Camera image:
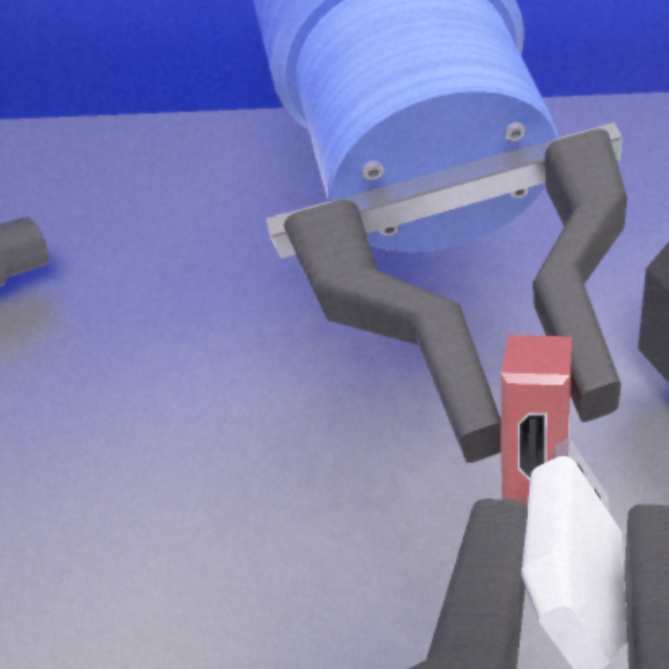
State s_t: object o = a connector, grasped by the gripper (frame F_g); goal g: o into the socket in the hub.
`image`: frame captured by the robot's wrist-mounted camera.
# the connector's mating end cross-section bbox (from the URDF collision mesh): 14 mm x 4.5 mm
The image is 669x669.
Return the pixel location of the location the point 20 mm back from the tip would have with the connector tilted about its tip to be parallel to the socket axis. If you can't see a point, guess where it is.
[575, 551]
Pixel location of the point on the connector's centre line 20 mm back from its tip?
[576, 549]
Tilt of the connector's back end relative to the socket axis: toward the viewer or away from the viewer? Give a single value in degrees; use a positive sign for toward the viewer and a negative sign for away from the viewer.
+1
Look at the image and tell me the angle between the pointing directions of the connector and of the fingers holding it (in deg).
1
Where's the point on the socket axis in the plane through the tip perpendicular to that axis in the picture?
[528, 478]
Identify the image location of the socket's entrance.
[532, 446]
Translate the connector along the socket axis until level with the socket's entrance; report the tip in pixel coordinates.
[579, 439]
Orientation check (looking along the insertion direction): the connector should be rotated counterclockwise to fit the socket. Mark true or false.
False
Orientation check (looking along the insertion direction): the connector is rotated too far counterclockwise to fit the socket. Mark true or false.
True
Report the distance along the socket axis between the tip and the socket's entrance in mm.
10 mm
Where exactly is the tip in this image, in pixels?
[577, 471]
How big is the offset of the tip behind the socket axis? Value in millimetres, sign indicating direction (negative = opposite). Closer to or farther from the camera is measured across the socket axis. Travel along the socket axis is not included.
-2
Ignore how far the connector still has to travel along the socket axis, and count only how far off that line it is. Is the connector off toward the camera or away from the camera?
toward the camera
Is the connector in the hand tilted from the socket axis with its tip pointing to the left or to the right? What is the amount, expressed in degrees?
0°
